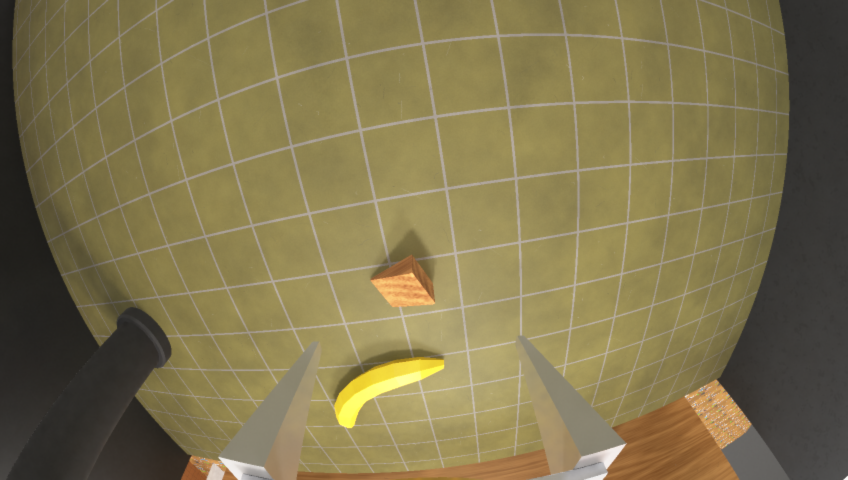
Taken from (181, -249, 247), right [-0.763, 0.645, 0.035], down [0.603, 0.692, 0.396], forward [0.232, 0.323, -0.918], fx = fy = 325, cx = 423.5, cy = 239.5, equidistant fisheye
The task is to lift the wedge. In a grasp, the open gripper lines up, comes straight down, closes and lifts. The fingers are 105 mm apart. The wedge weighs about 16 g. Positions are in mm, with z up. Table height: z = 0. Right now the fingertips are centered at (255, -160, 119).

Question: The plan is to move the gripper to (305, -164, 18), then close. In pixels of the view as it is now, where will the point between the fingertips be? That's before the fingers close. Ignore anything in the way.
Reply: (367, 291)

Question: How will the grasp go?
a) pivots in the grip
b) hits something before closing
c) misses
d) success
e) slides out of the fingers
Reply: b

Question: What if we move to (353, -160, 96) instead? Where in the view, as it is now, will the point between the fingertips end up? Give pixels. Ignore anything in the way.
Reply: (313, 387)

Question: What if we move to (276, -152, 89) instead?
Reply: (400, 338)

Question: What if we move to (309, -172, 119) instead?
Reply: (333, 377)

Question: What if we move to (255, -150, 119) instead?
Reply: (431, 356)

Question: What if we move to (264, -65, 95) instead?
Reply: (491, 397)

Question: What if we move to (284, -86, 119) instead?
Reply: (456, 424)

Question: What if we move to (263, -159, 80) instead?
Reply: (408, 312)

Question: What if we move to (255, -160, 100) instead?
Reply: (417, 323)
